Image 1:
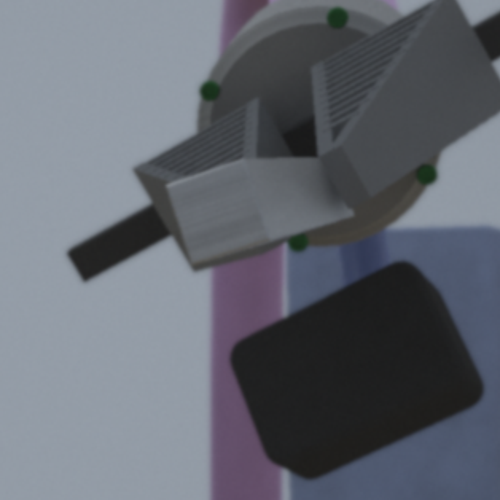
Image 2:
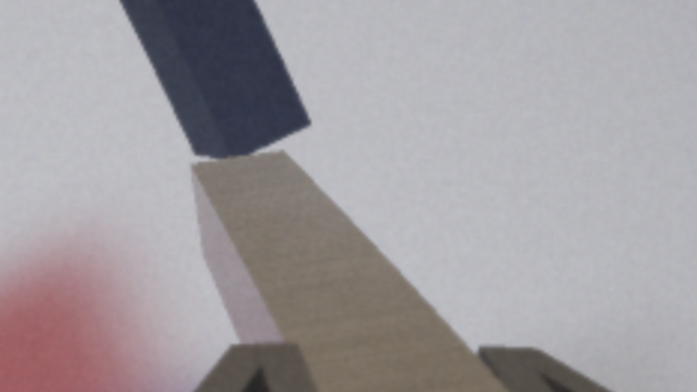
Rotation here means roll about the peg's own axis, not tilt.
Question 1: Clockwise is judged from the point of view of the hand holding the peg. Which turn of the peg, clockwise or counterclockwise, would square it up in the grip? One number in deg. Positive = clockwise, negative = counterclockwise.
10
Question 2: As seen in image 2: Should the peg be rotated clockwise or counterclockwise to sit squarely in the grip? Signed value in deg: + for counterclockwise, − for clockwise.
-10
